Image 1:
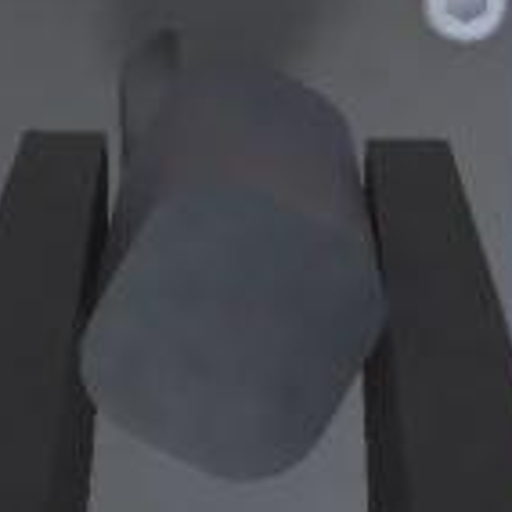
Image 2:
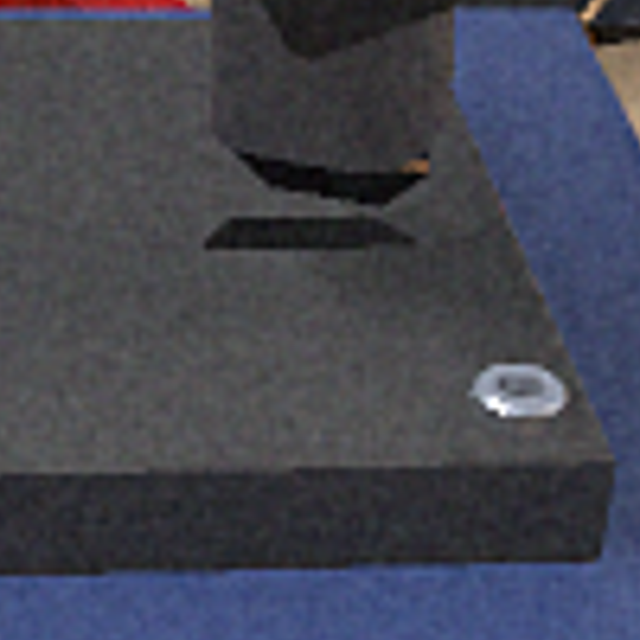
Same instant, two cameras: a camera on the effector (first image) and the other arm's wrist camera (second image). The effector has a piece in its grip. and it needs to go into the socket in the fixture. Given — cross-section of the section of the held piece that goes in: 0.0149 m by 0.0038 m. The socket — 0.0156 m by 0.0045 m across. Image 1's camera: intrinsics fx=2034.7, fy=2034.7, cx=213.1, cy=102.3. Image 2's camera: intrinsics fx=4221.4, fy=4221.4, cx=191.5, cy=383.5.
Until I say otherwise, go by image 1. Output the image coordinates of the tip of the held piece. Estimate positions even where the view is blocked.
x=236, y=149

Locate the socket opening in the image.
x=149, y=130

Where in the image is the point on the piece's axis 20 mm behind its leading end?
x=234, y=227

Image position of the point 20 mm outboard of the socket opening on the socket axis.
x=130, y=175

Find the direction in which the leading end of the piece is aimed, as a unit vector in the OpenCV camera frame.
[0.02, -0.22, 0.98]

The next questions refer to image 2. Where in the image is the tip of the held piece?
x=329, y=190

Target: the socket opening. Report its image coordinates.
x=306, y=232

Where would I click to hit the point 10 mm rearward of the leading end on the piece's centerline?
x=332, y=61

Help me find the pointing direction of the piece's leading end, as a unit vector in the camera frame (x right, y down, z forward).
[0.00, 0.83, 0.55]

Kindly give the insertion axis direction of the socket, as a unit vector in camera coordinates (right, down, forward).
[-0.08, 0.85, 0.53]

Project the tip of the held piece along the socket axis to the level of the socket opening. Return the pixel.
x=319, y=281

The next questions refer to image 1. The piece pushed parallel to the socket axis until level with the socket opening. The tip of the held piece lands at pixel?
x=238, y=134

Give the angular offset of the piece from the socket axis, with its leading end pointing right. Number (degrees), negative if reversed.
-1

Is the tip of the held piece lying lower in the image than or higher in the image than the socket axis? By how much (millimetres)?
lower, 0.3 mm

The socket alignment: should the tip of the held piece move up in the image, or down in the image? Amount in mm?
up, 0.3 mm

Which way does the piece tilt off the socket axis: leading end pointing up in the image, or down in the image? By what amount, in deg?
up, 5°

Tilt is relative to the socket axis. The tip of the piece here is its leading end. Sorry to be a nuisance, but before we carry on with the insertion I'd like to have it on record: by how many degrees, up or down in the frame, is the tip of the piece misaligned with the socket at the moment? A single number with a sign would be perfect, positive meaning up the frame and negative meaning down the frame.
+5°

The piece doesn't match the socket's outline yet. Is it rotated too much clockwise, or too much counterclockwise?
It's rotated too much clockwise.

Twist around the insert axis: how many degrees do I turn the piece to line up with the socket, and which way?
29°, counterclockwise
